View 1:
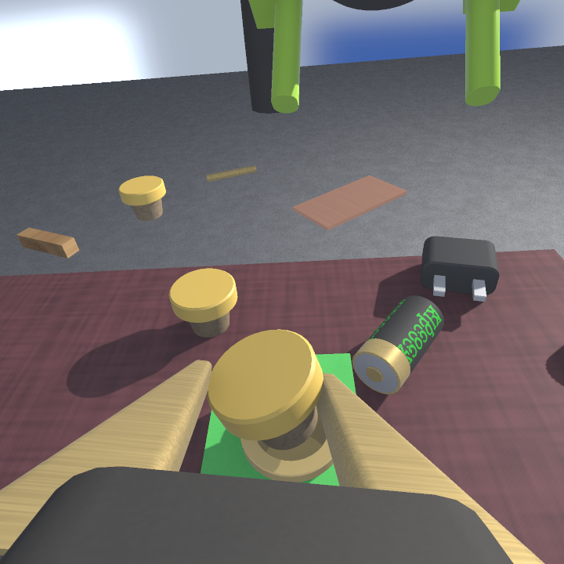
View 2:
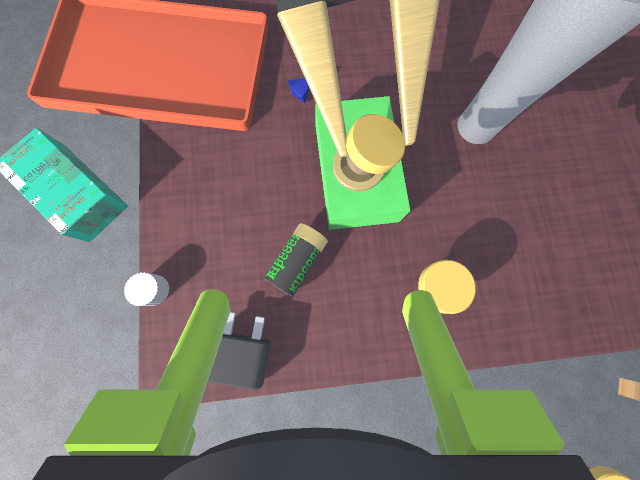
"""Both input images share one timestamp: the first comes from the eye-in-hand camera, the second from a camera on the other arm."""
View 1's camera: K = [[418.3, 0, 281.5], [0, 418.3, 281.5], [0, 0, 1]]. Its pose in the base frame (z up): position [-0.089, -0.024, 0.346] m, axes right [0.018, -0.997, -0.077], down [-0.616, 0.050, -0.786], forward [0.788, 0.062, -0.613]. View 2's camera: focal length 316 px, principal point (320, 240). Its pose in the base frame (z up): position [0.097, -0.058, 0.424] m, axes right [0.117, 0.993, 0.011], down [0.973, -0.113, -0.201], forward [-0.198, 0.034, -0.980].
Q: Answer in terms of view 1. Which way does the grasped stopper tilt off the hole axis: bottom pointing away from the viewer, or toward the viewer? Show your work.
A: Bottom at (287, 420)
20 mm back along its center line: (268, 387)
If it were straight, that would be at (283, 386)
The difference has a component of 1.6 px away from the viewer
At about 2.41 px/mm, that's 1.6 / 2.41 = 0.7 mm
Its top leans asin(0.7 / 20) = 2° that way, so its bottom points toward the viewer
=> Toward
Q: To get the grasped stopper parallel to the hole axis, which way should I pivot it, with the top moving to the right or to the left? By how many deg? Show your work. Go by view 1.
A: Bottom at (287, 420)
20 mm back along its center line: (268, 387)
If it were straight, that would be at (283, 386)
The difference has a component of 15.2 px to the left
At about 2.98 px/mm, that's 15.2 / 2.98 = 5.1 mm
Its top leans asin(5.1 / 20) = 15° that way, so its bottom points to the right
=> Right, 15 degrees
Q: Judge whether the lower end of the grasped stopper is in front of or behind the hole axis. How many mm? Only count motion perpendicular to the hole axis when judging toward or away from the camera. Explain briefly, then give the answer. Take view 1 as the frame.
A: View 1: bottom at (287, 420), hole at (291, 425)
View 2: bottom at (361, 160), hole at (359, 164)
Let g be the gap along the axis, d the offset away from view 1's camera, and s the offset to the right in view 1
s ≈ -1.2 mm
In view 1 it looks 1.7 mm out along the axis: 0.55 g + 0.84 d + 0.01 s = 1.7
In view 2 it looks 2.8 mm out along the axis: 0.44 g - 0.78 d - 0.45 s = 2.8
Solving: g = 4.0 mm, d = -0.6 mm
=> In front, 0.6 mm
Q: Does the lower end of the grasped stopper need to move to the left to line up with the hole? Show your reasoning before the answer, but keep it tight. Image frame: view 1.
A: Bottom at (287, 420), hole at (291, 425)
Gap along the axis ≈ 4.0 mm
Pushed straight in, it lands at (288, 427)
Its miss has a component of 3.2 px to the left
Scale that way ≈ 2.7 px/mm
Offset = 3.2 / 2.7 = 1.2 mm
=> No
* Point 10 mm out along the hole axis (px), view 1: (289, 409)
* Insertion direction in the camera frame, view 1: [0.08, 0.79, 0.61]
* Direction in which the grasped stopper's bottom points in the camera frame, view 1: [0.33, 0.75, 0.57]
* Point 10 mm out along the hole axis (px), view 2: (361, 157)
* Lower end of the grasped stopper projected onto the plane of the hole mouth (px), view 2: (360, 162)
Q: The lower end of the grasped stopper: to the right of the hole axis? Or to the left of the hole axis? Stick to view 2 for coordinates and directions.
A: Right
